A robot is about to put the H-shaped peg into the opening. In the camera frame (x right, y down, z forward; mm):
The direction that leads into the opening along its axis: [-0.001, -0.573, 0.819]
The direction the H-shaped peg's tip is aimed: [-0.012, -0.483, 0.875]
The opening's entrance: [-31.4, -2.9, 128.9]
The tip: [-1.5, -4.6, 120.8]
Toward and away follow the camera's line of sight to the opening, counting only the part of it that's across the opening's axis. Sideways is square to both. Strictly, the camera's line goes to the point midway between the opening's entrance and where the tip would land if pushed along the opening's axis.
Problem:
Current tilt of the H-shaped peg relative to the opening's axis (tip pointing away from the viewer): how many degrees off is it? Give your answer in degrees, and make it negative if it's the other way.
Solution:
6.0

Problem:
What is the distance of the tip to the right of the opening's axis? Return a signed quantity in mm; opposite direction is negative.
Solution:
27.7

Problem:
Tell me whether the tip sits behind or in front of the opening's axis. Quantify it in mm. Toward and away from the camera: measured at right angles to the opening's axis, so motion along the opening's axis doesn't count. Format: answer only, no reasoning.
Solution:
In front, 12.8 mm

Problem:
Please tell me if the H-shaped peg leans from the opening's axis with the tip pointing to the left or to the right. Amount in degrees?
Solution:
Right, 0.8°
